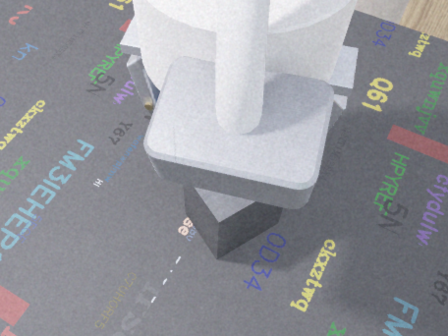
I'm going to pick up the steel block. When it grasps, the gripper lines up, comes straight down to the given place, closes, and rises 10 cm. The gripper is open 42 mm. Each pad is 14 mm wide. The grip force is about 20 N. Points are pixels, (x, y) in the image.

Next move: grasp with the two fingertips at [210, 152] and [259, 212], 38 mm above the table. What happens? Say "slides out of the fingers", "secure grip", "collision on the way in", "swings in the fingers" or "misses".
secure grip
